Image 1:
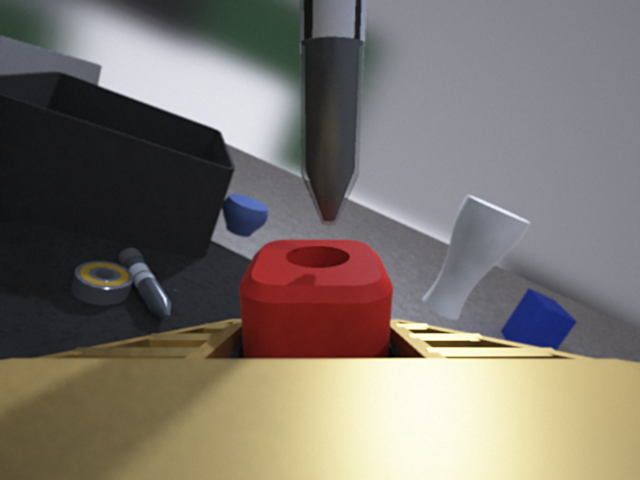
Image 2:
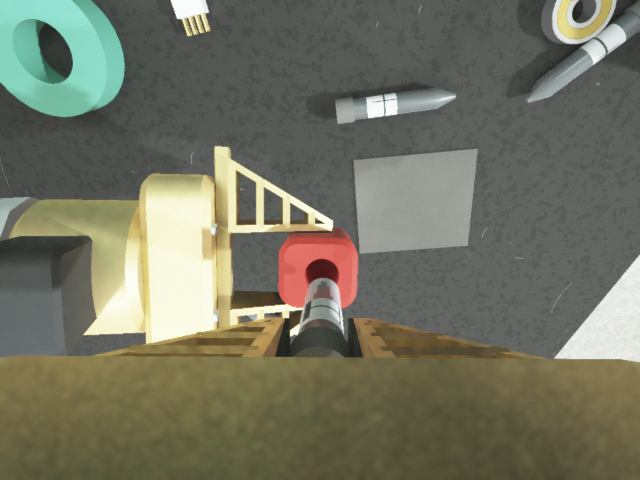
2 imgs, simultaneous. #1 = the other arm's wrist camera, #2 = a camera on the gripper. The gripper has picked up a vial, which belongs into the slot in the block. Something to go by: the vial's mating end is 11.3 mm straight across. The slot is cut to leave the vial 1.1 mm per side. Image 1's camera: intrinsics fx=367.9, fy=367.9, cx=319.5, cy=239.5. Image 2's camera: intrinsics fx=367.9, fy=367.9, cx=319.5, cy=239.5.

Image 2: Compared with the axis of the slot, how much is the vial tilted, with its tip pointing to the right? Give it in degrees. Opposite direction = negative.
1.1
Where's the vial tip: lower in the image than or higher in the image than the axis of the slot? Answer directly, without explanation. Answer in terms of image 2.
lower
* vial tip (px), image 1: (329, 223)
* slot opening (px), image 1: (317, 256)
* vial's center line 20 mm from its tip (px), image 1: (330, 120)
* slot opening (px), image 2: (321, 275)
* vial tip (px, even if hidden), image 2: (323, 286)
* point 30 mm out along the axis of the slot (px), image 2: (321, 298)
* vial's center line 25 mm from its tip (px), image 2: (322, 308)
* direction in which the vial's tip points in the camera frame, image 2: [0.02, -0.14, 0.99]
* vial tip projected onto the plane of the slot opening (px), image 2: (323, 281)
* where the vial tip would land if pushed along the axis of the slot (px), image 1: (328, 255)
